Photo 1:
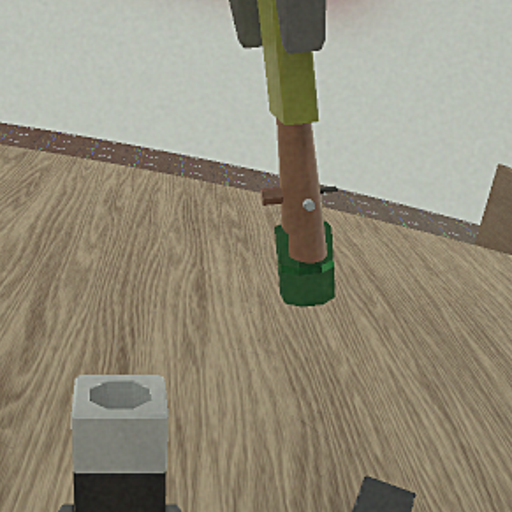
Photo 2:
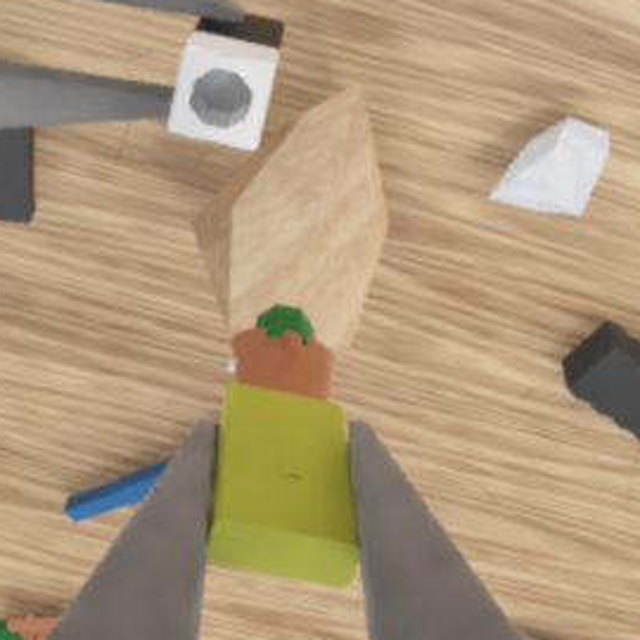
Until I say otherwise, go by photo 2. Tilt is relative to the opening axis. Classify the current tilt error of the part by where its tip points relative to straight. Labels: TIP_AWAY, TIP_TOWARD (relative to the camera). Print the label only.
TIP_AWAY
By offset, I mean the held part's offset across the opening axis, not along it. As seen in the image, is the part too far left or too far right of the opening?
Too far right
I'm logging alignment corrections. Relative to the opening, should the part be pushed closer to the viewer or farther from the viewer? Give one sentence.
It should be pushed closer to the viewer.
